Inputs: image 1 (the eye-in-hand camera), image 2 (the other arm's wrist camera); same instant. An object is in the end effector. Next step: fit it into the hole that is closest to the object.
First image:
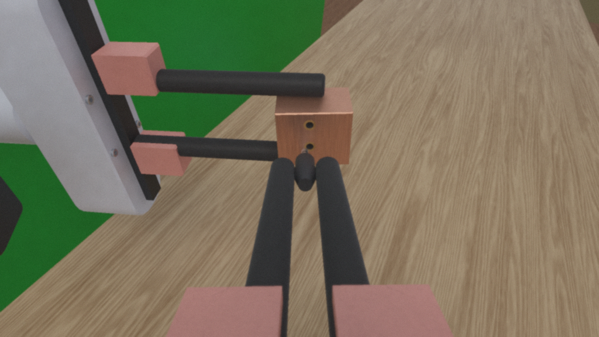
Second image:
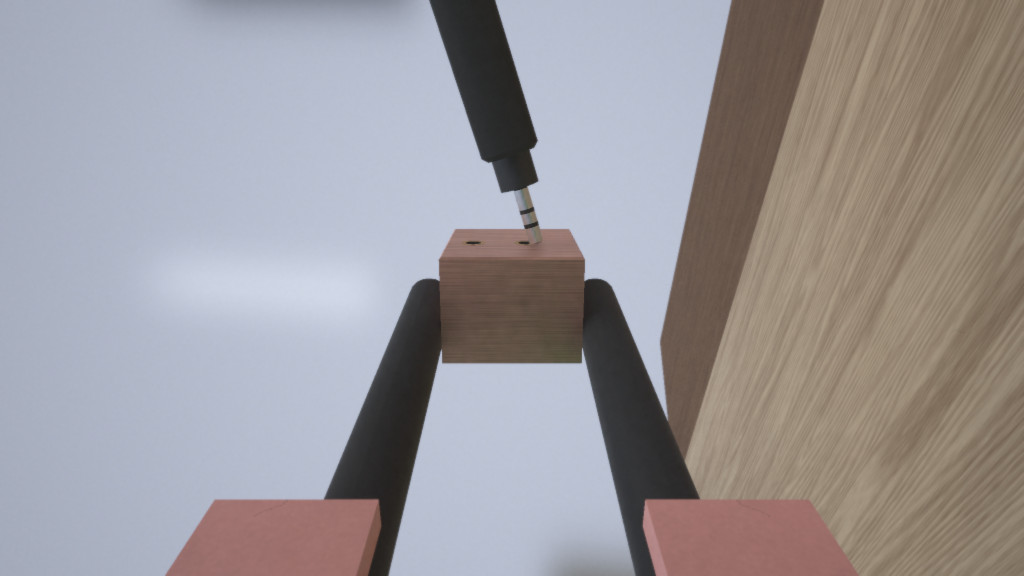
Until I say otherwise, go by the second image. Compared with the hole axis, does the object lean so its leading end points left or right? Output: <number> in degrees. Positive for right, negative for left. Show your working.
Leading end at (536, 243)
20 mm back along its center line: (512, 161)
If it were straight, that would be at (537, 157)
The difference has a component of 25.4 px left
At about 4.34 px/mm, that's 25.4 / 4.34 = 5.9 mm
Its rear end leans asin(5.9 / 20) = 17° that way, so its leading end points right
Answer: +17
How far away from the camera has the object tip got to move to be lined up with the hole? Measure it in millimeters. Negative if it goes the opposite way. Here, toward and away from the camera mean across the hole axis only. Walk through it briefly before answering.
The second image: leading end at (536, 243), hole at (526, 242)
The first image: leading end at (304, 151), hole at (309, 146)
Let g be the gap along the axis, d the offset away from the second image's camera, and s the offset to the right in the second image
s ≈ 2.6 mm
In the second image it looks 0.0 mm out along the axis: 0.98 g + 0.2 d = 0.0
In the first image it looks -2.6 mm across the axis (right is positive): 1.0 d - 0.04 s = -2.6
Solving: g = 0.5 mm, d = -2.5 mm
Answer: +2.5
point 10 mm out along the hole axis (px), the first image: (310, 159)
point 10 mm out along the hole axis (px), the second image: (526, 201)
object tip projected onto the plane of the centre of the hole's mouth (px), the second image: (536, 245)
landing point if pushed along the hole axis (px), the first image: (304, 150)
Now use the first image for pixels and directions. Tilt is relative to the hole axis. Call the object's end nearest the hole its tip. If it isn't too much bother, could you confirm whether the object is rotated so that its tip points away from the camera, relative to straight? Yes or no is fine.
Yes
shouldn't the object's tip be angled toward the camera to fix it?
yes
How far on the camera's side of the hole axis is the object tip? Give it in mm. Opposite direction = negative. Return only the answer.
-2.5
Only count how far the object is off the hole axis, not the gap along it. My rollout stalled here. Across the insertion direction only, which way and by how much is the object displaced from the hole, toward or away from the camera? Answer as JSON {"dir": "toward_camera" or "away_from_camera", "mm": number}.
{"dir": "away_from_camera", "mm": 2.5}
